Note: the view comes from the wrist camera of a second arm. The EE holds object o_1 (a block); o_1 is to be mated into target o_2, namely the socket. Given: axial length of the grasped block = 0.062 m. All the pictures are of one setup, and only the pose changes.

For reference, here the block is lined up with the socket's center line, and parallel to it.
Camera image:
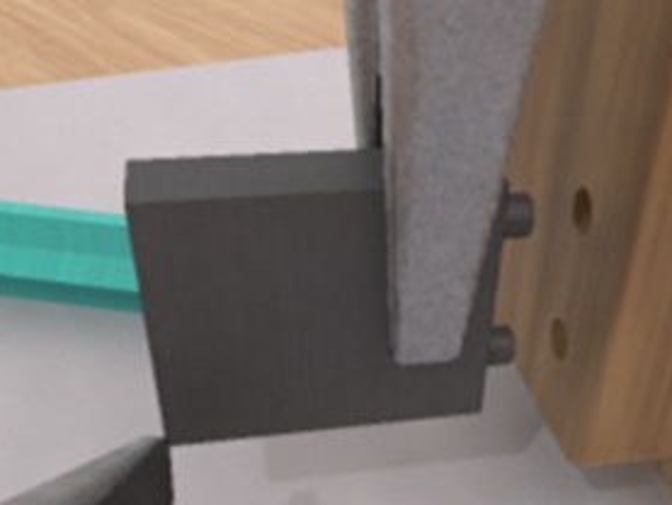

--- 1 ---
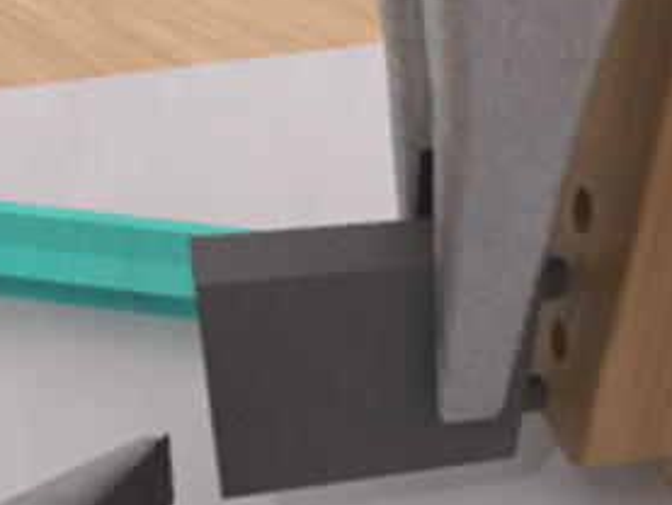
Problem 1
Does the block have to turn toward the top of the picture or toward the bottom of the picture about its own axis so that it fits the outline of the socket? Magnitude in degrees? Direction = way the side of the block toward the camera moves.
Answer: up, 1 degree

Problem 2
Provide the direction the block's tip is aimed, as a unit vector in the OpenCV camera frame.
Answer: [0.97, -0.13, 0.22]
